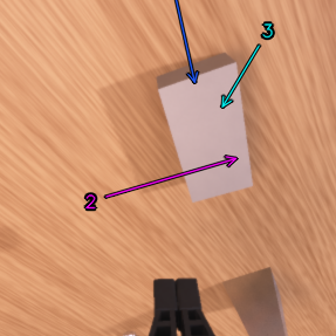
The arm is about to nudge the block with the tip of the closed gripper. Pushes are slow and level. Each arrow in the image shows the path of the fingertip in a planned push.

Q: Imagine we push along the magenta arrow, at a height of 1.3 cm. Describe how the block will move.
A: It slides, and turns counterclockwise by about 55° (seen from above).
